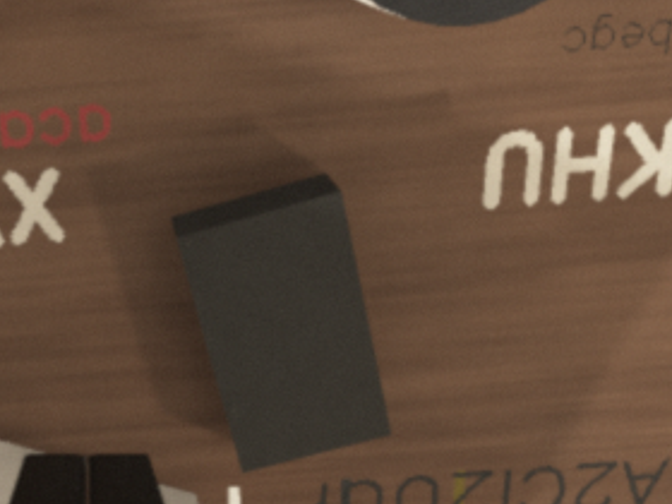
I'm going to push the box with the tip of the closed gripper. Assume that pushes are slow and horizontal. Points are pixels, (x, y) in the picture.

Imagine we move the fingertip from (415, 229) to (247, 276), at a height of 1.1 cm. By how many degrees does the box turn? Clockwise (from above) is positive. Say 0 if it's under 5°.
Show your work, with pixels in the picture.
In the picture, it goes mostly left.
The center of mass is at (282, 327).
The push's line passes above the center of mass.
Pushing left, above the center of mass, turns it counterclockwise.
Answer: -42
